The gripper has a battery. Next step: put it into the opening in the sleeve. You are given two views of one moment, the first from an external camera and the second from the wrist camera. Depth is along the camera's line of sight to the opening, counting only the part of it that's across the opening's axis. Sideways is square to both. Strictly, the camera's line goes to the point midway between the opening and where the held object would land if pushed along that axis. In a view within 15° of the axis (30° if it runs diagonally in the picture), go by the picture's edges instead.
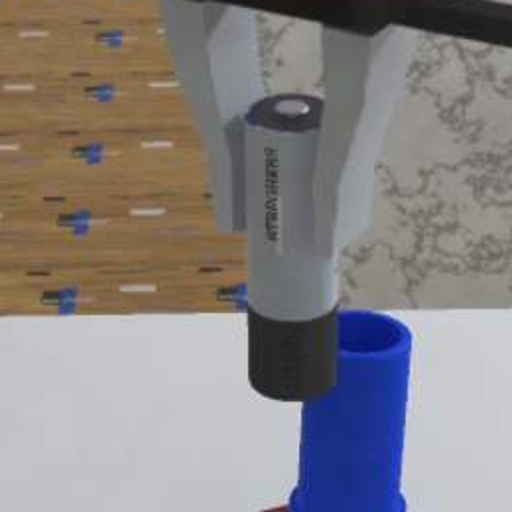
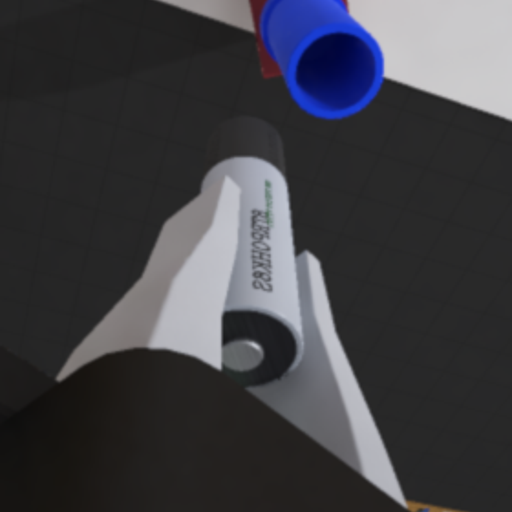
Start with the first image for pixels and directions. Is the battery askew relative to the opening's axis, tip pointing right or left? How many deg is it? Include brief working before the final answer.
Tip at (292, 378)
50 mm back along its center line: (291, 192)
If it were straight, that would be at (302, 184)
The difference has a component of 10.3 px left
At about 4.42 px/mm, that's 10.3 / 4.42 = 2.3 mm
Its tail end leans asin(2.3 / 50) = 3° that way, so its tip points right
Final answer: 3° right
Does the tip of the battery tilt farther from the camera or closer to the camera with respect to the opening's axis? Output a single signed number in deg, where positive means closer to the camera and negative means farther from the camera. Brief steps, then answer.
If it were straight, the battery would be seen about 62° from end-on
It's seen about 57° from end-on
Its tail end leans 62 - 57 = 5° closer to the camera, so its tip points farther from the camera
Final answer: -5
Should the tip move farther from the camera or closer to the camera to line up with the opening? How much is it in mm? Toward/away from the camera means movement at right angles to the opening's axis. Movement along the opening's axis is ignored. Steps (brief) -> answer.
The first image: tip at (292, 378), opening at (359, 332)
The second image: tip at (245, 149), opening at (335, 73)
Let g be the gap along the axis, d the offset away from the first image's camera, and s the offset to the right in the first image
s ≈ -15.4 mm
In the first image it looks -11.9 mm out along the axis: 0.89 g + 0.45 d + 0.01 s = -11.9
In the second image it looks -32.2 mm across the axis (right is positive): 0.84 d + 0.55 s = -32.2
Solving: g = 1.1 mm, d = -28.3 mm
Final answer: 28.3 mm farther
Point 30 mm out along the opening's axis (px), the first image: (366, 222)
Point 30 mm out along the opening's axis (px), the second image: (364, 115)
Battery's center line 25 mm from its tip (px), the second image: (244, 200)
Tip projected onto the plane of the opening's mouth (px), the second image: (244, 147)
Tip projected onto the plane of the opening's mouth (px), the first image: (292, 382)
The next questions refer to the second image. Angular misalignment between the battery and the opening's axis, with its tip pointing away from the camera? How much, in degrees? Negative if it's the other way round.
-2
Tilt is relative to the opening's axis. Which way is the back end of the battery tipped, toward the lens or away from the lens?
Away from the lens
